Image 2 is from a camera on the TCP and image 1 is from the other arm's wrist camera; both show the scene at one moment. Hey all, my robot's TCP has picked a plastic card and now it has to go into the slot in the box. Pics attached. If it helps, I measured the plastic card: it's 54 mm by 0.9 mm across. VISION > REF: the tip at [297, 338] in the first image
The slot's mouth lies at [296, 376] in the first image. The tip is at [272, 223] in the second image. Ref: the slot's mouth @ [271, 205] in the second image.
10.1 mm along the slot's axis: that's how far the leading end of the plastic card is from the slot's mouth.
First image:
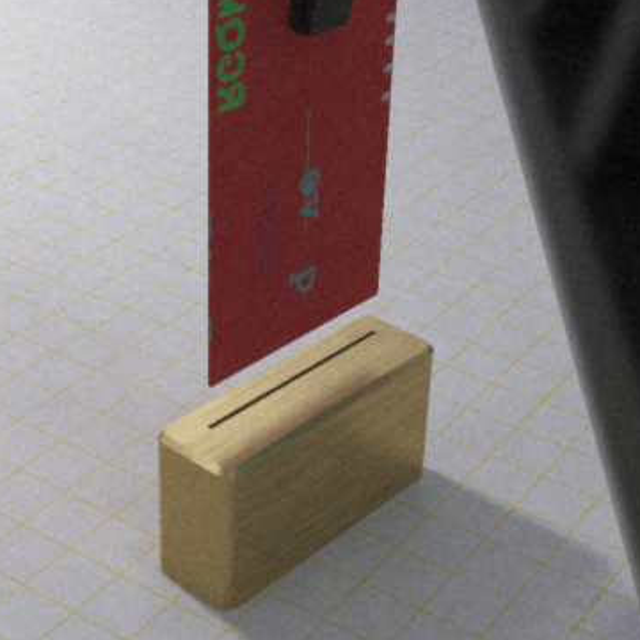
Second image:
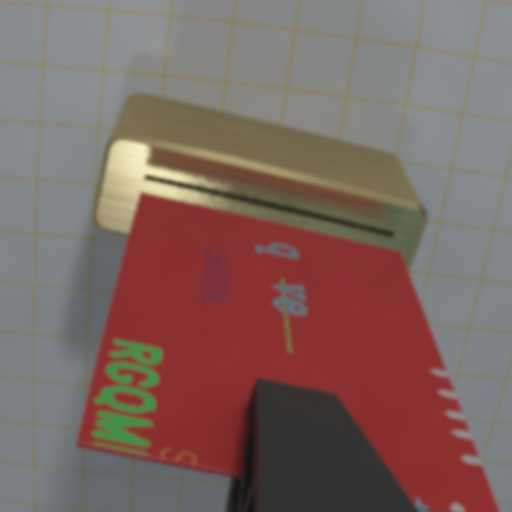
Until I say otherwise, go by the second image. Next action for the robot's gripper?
It's lined up and straight, so guide it straight in.

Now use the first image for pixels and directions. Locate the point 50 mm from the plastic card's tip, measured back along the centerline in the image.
[305, 126]

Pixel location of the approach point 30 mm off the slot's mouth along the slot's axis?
[301, 257]

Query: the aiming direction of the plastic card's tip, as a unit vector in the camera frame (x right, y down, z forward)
[-0.04, 0.87, 0.49]

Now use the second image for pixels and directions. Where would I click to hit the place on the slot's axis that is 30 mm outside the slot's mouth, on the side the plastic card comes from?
[277, 263]

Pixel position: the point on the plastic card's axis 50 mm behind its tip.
[284, 343]

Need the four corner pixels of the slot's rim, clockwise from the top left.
[149, 174], [390, 231], [388, 236], [147, 180]

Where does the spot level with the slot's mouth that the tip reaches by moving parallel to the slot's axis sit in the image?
[270, 205]

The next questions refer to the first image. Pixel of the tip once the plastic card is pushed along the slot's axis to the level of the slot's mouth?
[296, 377]
